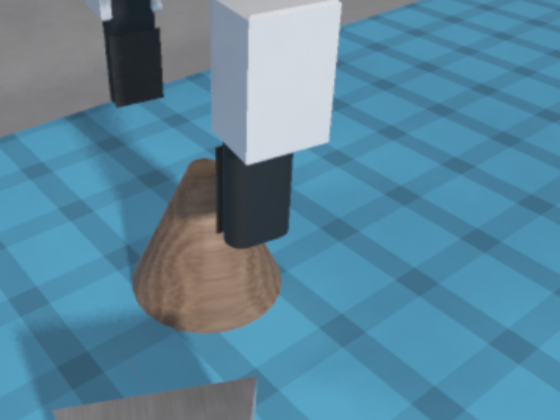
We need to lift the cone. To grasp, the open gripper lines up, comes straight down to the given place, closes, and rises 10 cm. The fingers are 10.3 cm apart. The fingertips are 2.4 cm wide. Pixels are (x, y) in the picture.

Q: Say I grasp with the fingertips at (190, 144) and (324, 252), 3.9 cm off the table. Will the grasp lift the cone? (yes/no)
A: no
